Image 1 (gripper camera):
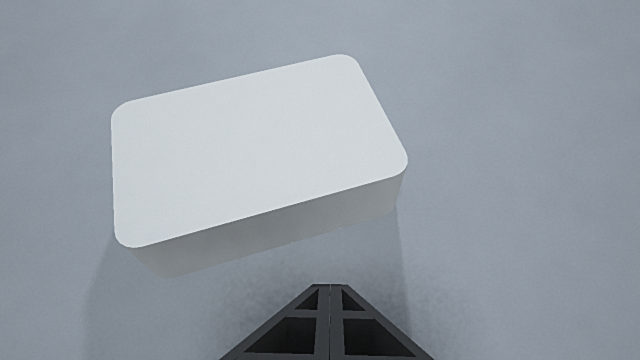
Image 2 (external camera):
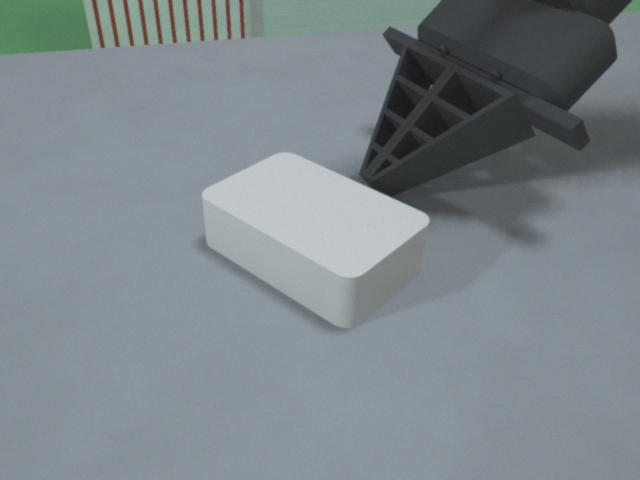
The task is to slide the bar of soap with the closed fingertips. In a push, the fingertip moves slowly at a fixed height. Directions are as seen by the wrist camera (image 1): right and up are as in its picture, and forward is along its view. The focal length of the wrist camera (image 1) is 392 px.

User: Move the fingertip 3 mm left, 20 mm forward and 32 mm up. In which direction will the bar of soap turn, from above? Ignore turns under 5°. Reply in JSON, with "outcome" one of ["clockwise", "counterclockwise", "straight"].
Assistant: {"outcome": "counterclockwise"}

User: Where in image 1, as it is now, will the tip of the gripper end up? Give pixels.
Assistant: (320, 185)

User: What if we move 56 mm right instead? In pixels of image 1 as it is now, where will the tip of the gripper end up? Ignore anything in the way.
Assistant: (544, 309)
